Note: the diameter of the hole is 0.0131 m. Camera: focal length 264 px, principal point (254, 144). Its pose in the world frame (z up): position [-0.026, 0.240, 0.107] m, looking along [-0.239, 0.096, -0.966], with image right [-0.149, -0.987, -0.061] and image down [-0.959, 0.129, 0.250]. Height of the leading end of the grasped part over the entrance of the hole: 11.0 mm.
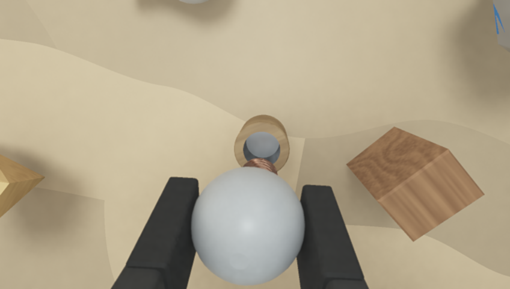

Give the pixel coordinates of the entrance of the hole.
(261, 150)
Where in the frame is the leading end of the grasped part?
(259, 174)
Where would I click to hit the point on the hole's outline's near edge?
(263, 131)
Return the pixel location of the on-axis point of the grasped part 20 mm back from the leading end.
(251, 207)
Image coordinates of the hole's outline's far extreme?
(259, 167)
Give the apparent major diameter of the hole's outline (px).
37 px
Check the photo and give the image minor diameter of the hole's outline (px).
36 px
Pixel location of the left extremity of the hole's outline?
(243, 147)
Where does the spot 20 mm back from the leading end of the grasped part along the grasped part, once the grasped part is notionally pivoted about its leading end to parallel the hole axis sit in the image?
(255, 204)
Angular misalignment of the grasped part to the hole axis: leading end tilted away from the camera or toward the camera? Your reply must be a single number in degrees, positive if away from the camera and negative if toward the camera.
-2
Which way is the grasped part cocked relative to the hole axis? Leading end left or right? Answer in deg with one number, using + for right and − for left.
2
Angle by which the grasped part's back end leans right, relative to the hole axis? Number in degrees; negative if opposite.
-2
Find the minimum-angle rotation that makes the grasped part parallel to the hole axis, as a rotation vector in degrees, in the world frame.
[3, 2, 0]
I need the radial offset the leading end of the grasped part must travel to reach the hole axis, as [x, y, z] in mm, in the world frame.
[4.9, -1.0, 0.0]
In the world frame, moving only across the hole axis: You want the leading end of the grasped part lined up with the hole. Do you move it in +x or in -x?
+x
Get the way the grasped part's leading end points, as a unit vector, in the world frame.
[0.03, -0.05, -1.00]
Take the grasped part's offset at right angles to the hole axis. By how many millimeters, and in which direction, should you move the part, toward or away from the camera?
5.0 mm toward the camera
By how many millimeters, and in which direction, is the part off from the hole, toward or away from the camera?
5.0 mm away from the camera
